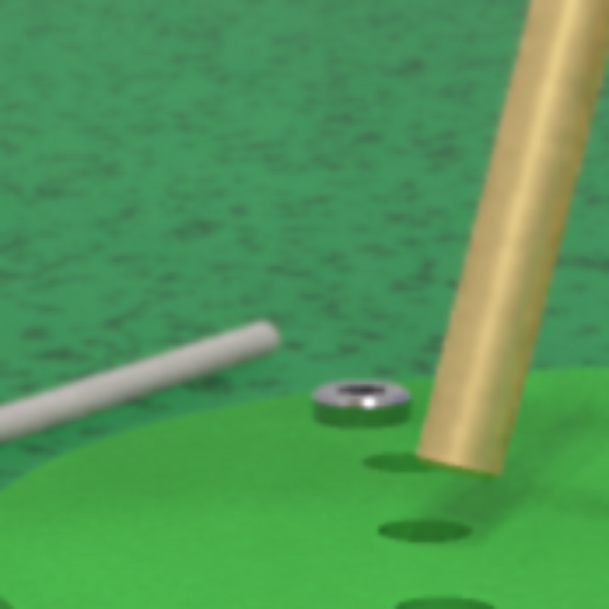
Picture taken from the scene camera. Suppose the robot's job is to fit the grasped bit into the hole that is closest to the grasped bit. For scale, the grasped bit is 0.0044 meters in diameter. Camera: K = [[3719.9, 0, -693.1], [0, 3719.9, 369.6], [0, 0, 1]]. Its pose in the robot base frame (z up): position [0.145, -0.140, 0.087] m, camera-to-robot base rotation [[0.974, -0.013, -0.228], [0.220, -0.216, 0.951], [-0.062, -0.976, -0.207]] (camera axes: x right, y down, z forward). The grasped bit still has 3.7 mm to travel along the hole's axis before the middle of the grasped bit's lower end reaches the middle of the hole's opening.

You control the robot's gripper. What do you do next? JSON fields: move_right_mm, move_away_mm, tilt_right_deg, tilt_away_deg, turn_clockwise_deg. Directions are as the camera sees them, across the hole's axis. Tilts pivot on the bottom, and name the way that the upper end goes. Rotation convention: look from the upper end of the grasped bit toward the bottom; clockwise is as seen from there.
{"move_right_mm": -1.6, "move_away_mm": 2.1, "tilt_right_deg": -14, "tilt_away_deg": -13, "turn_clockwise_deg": 0}
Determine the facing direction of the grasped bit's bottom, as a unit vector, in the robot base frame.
[-0.25, -0.20, -0.95]
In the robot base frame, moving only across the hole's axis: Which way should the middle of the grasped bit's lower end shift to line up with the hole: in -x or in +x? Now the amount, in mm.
1.5 mm -x
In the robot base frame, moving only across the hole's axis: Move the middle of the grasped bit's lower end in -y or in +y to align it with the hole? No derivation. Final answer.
+y
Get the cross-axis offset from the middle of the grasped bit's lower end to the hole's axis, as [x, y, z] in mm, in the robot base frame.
[-1.5, 2.2, 0.0]
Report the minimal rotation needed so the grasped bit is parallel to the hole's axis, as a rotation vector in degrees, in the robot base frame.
[12, -15, 0]
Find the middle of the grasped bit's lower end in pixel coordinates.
(456, 473)
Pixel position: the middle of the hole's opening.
(424, 530)
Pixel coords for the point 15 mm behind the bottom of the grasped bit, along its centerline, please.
(527, 193)
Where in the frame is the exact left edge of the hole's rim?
(377, 530)
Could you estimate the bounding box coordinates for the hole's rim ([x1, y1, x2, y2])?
[377, 519, 472, 542]
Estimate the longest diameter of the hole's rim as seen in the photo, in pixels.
95
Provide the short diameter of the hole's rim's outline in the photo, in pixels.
23
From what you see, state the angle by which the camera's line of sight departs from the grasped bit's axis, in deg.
89
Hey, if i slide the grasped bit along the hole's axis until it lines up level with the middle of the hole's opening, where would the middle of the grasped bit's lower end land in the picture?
(456, 541)
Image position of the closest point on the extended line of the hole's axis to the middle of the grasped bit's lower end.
(424, 463)
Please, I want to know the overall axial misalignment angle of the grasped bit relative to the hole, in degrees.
19
